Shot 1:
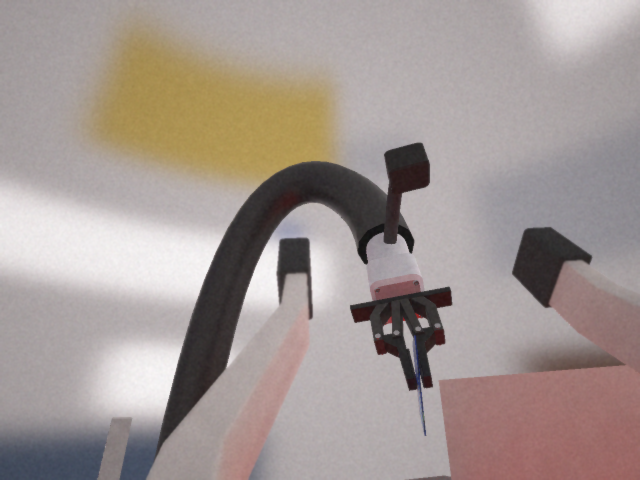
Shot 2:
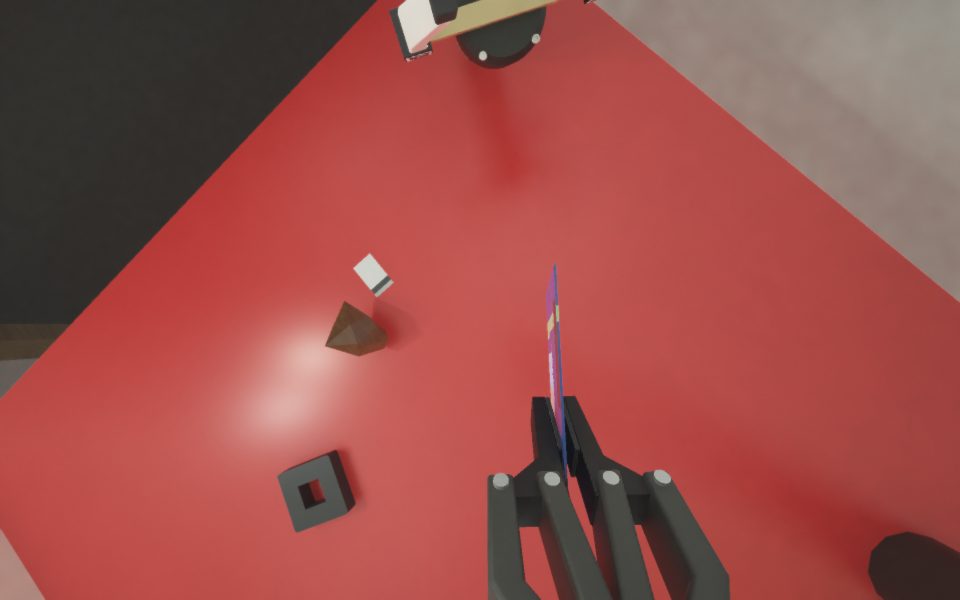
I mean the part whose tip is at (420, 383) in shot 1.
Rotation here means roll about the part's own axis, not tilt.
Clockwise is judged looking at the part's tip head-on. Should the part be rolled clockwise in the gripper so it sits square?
No
